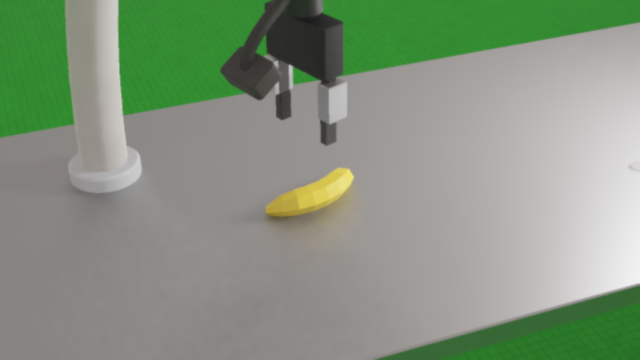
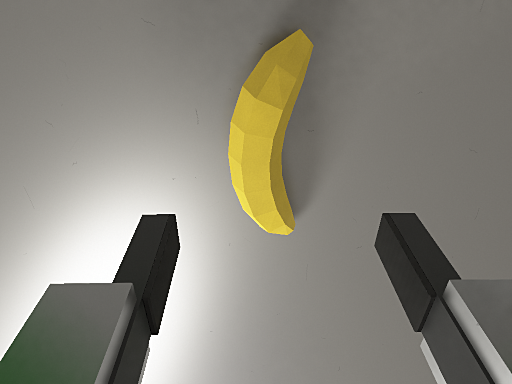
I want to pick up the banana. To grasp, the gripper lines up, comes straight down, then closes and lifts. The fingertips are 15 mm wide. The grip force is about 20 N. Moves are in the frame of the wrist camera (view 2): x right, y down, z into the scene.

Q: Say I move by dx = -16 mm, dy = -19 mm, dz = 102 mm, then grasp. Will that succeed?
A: Yes.

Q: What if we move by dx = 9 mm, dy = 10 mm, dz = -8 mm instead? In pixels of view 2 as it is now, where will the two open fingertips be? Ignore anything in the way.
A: (201, 266) and (414, 264)

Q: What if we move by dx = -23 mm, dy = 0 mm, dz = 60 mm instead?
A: (160, 217) and (292, 216)

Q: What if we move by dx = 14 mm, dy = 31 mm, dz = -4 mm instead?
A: (217, 328) and (424, 326)

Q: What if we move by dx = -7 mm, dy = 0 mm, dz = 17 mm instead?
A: (171, 225) and (344, 224)
